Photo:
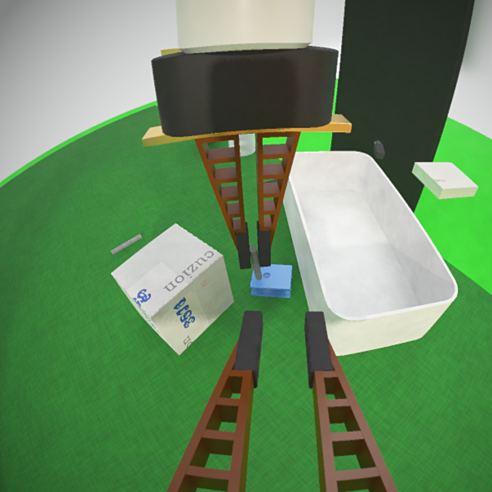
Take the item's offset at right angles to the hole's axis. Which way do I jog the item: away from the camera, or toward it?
away
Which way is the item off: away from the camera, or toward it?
toward
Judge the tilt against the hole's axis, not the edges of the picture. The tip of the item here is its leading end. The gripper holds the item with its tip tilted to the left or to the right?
The tip is tilted to the right.
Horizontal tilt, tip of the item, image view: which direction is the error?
Right
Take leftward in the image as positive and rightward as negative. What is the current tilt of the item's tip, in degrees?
-3°
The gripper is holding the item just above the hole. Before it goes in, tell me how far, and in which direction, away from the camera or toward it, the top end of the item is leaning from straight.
5 degrees, toward the camera
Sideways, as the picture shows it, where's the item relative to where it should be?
Too far left
